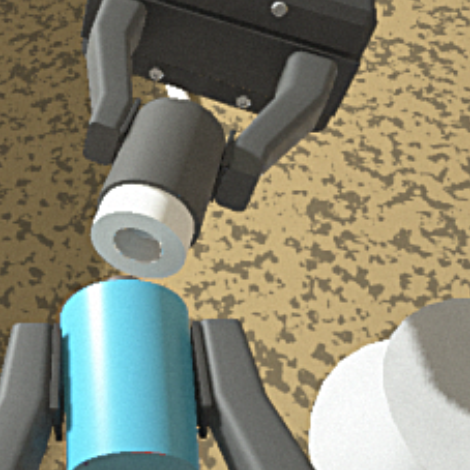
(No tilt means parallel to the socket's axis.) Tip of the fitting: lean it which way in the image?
Right
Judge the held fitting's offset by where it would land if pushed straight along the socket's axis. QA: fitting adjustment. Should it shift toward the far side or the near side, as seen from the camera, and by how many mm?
Near side, 1.4 mm
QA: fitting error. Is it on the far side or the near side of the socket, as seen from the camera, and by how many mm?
Far side, 1.4 mm
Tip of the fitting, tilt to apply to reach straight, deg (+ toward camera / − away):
4°
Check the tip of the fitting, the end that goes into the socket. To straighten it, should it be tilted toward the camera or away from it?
Toward the camera
